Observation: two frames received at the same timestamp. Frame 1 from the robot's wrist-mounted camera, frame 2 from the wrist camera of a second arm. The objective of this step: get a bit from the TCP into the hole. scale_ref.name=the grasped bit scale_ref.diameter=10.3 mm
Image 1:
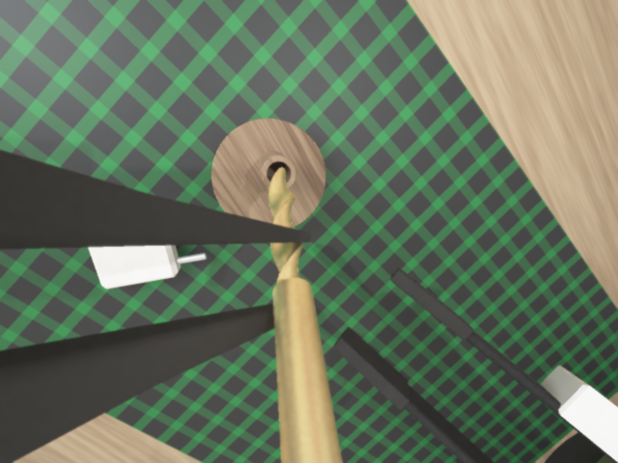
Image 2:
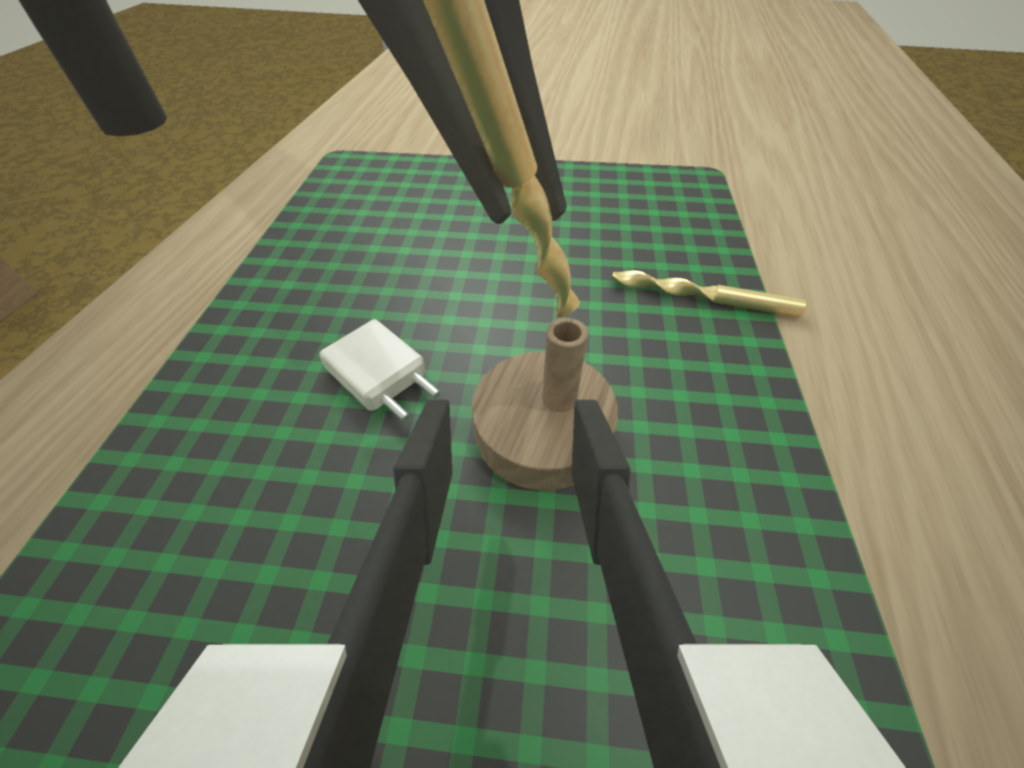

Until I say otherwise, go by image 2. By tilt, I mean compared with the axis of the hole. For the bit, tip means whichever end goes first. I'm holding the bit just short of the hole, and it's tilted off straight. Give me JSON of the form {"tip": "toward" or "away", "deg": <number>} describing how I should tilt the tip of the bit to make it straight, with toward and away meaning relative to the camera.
{"tip": "toward", "deg": 15}
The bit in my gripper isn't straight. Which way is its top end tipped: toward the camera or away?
Toward the camera.
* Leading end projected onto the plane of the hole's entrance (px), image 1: (277, 175)
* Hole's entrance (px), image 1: (279, 173)
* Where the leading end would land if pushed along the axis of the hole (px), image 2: (565, 331)
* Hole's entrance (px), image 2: (567, 331)
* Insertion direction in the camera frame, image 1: [-0.17, -0.29, 0.94]
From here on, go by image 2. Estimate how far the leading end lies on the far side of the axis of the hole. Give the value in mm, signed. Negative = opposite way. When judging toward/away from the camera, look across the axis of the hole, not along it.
0.1
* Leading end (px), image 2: (567, 309)
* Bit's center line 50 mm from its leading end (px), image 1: (289, 262)
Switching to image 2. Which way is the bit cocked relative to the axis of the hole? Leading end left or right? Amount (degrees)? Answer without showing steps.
Right, 16°
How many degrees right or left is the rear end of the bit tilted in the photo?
16° left.
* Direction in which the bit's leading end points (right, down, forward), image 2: [0.31, 0.43, 0.85]
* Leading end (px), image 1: (279, 178)
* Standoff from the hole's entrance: 11.2 mm
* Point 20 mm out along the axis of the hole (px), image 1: (283, 180)
